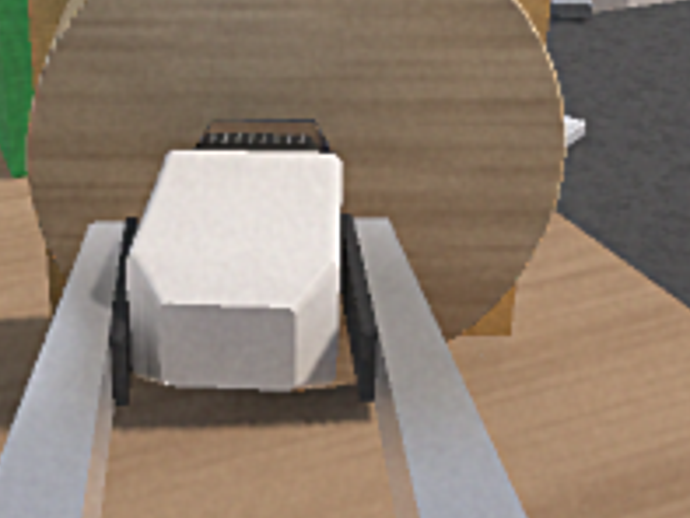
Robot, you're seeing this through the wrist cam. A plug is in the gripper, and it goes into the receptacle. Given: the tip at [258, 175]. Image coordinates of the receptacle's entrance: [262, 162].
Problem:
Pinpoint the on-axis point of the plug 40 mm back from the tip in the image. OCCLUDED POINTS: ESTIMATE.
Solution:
[234, 309]
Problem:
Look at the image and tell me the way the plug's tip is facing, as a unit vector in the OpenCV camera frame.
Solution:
[0.09, -0.37, 0.92]
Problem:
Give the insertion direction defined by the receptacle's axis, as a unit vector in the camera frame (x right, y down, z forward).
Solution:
[-0.01, -0.43, 0.90]
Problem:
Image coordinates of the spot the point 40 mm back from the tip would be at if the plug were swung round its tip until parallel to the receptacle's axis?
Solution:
[269, 328]
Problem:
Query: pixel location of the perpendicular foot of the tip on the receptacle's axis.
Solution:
[264, 187]
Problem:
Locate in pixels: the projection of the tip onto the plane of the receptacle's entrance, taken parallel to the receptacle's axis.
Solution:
[257, 150]
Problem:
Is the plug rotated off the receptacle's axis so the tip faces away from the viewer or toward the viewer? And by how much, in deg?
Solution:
Away, 4°
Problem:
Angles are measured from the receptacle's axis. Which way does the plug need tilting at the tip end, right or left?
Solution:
Left
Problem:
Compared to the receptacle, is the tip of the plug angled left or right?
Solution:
Right.
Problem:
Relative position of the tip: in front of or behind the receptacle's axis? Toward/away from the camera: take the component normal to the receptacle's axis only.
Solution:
In front
